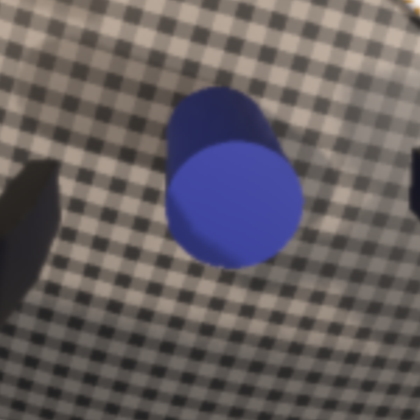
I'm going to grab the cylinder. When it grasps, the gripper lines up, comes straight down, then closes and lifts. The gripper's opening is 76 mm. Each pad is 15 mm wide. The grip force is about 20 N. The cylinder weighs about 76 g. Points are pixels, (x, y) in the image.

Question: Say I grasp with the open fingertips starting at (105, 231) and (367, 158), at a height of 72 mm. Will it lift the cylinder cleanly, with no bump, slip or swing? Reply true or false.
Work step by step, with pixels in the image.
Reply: Way in: clear.
The fingers overlap it by 3 mm from their tips.
Width at the pads: 37 mm
Once gripped, the pads press on it head-on.
Weight: about 76 g
Center of mass: (224, 166), 1 mm horizontally from the middle of where it's gripped
The pads can hold that.
Answer: true
